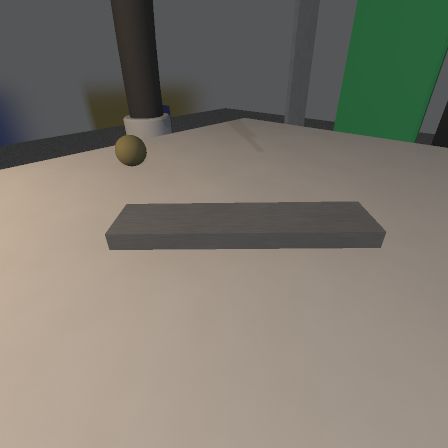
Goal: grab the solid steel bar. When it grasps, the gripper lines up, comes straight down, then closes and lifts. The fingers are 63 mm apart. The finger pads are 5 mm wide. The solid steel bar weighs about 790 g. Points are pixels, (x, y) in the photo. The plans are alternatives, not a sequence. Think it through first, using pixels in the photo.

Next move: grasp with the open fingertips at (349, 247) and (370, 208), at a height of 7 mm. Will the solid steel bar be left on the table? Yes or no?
Way in: clear.
The fingers overlap it by 6 mm from their tips.
They meet a corner or a slope.
That's too steep for friction to hold.
Answer: Yes

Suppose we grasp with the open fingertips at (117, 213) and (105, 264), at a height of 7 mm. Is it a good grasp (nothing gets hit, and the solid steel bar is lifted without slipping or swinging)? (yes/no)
Way in: clear.
The fingers overlap it by 5 mm from their tips.
They meet a corner or a slope.
That's too steep for friction to hold.
Answer: no

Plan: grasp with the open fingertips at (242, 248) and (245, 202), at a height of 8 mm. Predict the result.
Way in: clear.
The fingers overlap it by 5 mm from their tips.
Width at the pads: 43 mm
Once gripped, the pads press on it about 5° from head-on.
Weight: about 790 g
Center of mass: (242, 224), 1 mm horizontally from the middle of where it's gripped
The pads can hold that.
Answer: It's held firmly, and lifts cleanly.
